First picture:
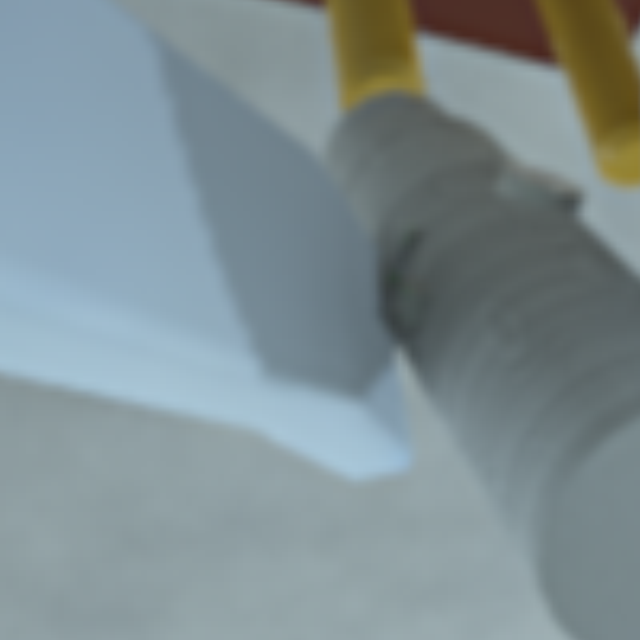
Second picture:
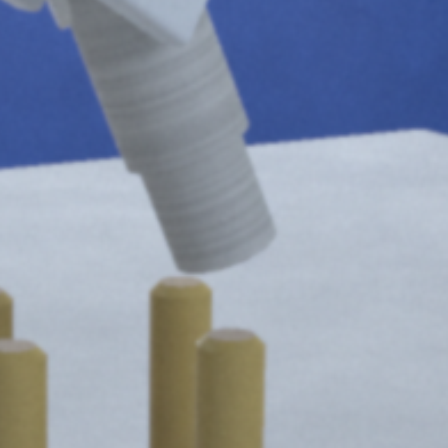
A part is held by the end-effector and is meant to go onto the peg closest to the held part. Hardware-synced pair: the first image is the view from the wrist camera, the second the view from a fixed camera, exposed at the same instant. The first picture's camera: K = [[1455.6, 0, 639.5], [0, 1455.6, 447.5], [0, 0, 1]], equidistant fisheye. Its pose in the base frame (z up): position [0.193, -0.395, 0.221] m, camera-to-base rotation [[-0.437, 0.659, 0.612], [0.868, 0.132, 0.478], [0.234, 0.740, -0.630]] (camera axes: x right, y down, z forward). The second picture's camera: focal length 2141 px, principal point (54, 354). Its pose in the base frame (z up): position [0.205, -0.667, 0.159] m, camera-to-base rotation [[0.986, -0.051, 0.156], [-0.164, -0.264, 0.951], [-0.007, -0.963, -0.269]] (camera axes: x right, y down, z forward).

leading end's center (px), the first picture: (392, 159)
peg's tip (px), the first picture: (384, 102)
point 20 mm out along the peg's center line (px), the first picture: (402, 199)
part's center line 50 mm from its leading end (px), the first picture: (512, 313)
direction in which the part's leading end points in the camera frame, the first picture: [-0.36, -0.44, 0.82]
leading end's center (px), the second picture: (226, 250)
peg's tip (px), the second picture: (231, 334)
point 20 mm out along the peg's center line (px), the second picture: (233, 212)
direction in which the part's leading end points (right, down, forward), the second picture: [0.36, 0.87, 0.33]
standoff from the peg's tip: 14.0 mm
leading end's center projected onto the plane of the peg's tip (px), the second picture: (225, 335)
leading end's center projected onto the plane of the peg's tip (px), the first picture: (380, 93)
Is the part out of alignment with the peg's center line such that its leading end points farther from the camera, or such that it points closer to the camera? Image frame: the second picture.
farther
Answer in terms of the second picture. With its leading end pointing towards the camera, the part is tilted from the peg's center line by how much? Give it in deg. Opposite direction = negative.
-7
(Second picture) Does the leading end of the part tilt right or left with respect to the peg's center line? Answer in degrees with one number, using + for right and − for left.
20
